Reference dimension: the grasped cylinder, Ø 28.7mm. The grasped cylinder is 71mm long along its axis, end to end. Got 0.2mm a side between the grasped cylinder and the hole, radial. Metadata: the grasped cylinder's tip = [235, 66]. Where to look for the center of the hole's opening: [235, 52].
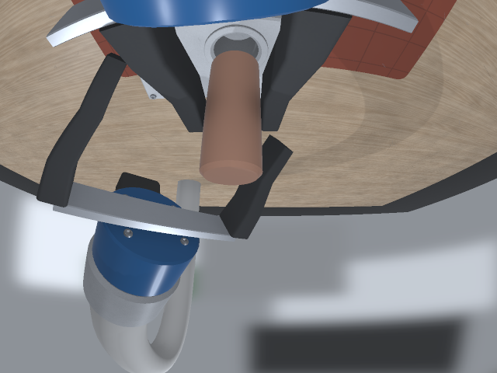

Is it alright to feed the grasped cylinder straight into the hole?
Yes. It's lined up and straight, so slide it straight in.

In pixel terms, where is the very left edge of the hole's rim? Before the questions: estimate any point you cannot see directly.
[213, 51]

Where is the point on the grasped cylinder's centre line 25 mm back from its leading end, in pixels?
[233, 96]

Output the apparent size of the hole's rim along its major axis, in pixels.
45

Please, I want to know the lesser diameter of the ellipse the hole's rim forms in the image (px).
33

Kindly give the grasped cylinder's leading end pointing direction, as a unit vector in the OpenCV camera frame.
[0.00, -0.96, 0.29]

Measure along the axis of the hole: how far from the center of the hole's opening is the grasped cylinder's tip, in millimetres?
14 mm

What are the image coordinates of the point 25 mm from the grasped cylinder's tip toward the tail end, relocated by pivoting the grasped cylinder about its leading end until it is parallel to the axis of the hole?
[233, 96]

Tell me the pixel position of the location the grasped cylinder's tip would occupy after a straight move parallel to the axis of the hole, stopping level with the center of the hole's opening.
[235, 52]

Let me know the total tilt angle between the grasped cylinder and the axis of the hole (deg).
0
